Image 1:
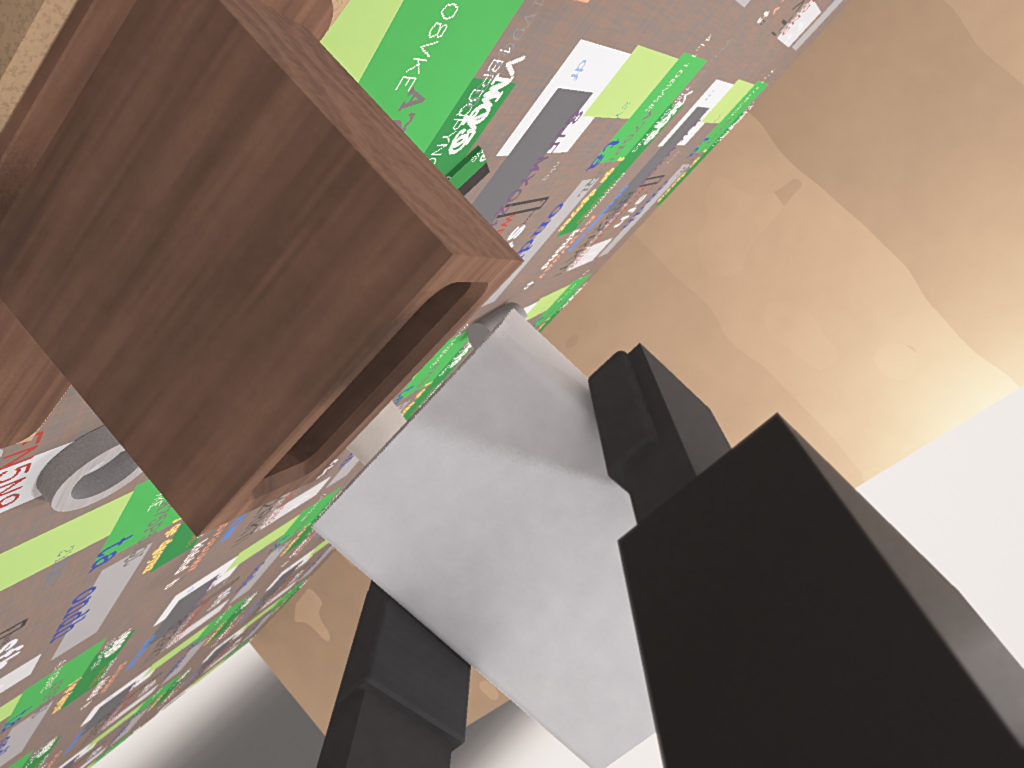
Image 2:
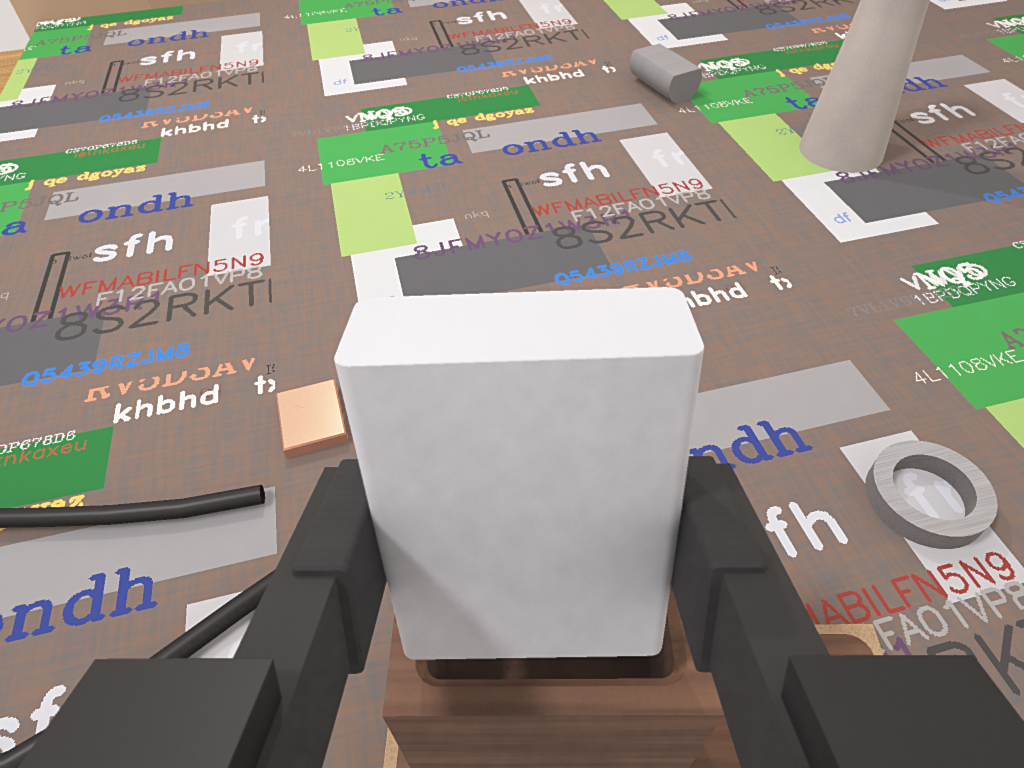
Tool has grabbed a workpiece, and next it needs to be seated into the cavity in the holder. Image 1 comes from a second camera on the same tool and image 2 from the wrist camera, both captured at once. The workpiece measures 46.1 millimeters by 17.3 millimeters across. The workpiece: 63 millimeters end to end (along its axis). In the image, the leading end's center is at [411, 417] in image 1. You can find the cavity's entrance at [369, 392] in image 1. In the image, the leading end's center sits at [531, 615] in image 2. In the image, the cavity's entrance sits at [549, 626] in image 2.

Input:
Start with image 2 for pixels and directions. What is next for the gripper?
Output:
Tilt the workpiece's back end 12° towards the camera, pivoting on its leading end. Move the workpiece 3.4 mm right and 1.5 mm away from the camera. Then push it straight in.
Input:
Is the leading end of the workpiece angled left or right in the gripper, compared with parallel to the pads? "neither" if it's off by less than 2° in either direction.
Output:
neither
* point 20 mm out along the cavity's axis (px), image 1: [448, 482]
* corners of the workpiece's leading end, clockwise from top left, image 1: [514, 305], [496, 328], [306, 531], [347, 484]
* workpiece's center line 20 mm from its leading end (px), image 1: [502, 499]
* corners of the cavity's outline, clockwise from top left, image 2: [432, 582], [664, 580], [678, 674], [424, 676]
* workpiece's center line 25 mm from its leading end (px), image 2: [527, 523]
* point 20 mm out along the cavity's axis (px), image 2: [551, 580]
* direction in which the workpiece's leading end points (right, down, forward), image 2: [0.05, 0.81, 0.59]
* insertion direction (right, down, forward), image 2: [0.03, 0.67, 0.75]
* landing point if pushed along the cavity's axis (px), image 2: [531, 633]
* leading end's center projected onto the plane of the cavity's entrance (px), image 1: [377, 379]
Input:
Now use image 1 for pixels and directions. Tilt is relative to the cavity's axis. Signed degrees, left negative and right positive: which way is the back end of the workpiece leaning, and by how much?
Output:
+7°
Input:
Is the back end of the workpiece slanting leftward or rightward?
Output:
It slants rightward.
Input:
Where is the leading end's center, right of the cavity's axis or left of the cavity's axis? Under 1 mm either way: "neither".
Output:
right
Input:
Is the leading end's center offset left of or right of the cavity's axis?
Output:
right
